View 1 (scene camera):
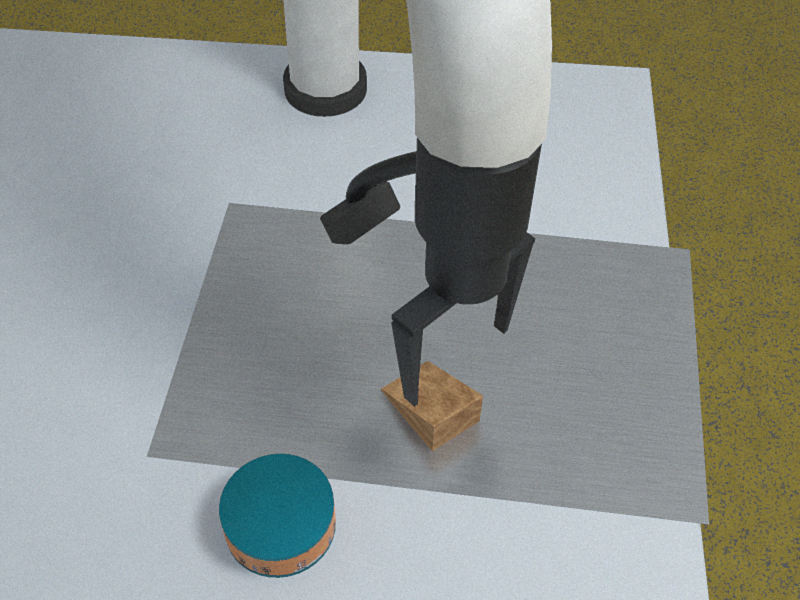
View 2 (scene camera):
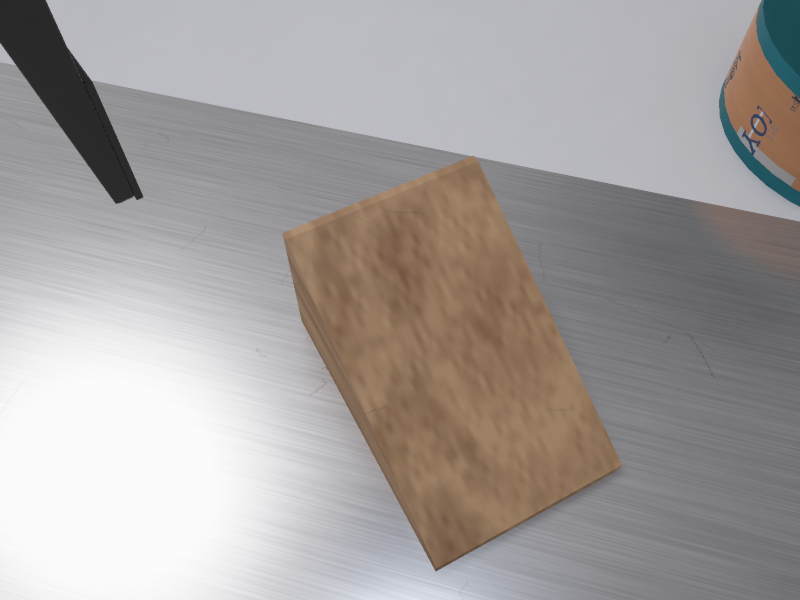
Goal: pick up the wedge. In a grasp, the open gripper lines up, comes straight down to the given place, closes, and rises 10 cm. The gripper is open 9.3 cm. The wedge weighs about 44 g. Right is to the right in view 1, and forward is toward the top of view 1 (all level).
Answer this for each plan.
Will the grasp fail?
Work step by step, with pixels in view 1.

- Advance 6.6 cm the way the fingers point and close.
Open fingertips: [411, 445] and [491, 377]
Their height above the table: 2.1 cm
Way in: clear.
The fingers overlap it by 1.6 cm from their tips.
Width at the pads: 4.9 cm
Once gripped, the pads press on it about 5° from head-on.
Weight: about 44 g
Center of mass: [437, 405], 1.5 cm horizontally from the middle of where it's gripped
The pads can hold that.
Answer: No
